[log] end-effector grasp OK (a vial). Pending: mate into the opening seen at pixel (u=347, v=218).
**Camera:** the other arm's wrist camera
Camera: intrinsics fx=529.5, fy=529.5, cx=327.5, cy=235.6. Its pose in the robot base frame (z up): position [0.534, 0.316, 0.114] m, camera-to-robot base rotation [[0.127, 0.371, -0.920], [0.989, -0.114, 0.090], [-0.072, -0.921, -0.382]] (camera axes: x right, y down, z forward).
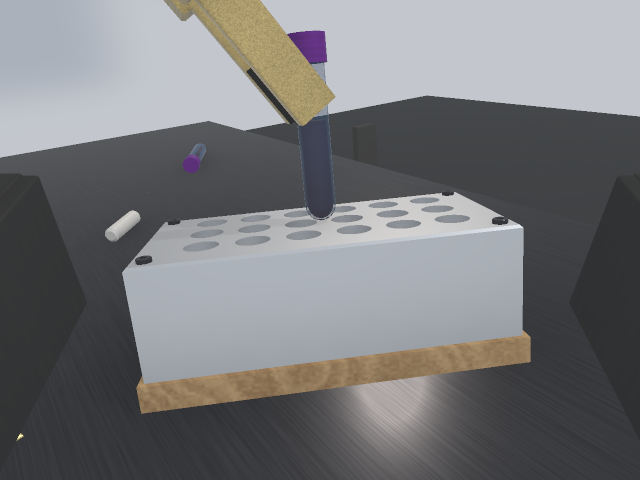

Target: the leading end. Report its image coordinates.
(321, 219)
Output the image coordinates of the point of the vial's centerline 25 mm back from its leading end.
(315, 152)
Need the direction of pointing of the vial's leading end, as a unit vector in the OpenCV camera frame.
[0.08, 0.96, 0.26]
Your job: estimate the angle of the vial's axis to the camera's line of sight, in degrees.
77
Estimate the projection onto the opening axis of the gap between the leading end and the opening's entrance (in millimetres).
1
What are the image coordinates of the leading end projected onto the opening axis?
(346, 215)
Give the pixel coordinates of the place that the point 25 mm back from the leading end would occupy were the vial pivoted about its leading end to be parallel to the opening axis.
(315, 152)
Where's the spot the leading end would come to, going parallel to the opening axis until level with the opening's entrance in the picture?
(322, 222)
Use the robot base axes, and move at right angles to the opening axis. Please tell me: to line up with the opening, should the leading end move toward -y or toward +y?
+y
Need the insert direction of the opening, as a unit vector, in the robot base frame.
[0.13, 0.00, -0.99]
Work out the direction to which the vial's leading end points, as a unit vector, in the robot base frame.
[0.13, 0.00, -0.99]
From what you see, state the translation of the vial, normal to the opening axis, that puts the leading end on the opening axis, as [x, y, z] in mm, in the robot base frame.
[-1.4, 9.7, -0.2]
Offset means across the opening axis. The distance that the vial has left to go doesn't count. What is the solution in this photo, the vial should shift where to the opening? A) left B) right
B
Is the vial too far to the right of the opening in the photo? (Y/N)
N
